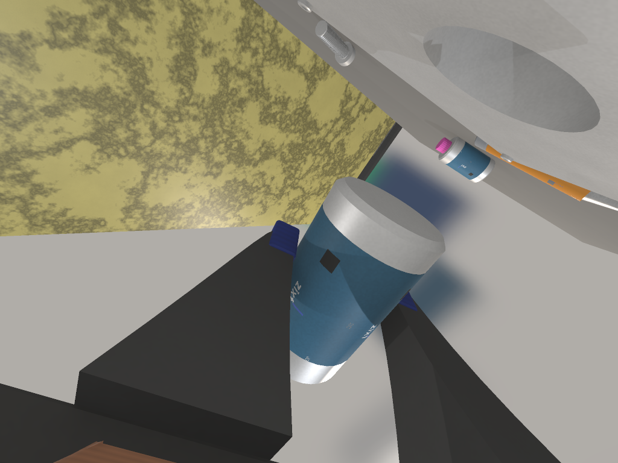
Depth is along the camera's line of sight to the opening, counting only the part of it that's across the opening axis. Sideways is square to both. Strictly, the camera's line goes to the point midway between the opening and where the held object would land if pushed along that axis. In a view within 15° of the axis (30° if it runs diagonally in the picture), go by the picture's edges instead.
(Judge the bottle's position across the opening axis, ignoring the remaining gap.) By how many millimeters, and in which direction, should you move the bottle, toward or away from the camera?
2.3 mm away from the camera
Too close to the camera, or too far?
Too close.
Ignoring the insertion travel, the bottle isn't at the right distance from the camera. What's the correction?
Move it farther from the camera.
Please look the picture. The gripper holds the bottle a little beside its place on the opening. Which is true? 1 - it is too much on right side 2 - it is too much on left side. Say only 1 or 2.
2
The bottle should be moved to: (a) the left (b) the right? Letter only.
b
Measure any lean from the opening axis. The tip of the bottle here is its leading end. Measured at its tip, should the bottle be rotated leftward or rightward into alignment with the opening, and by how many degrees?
Rightward, 3°
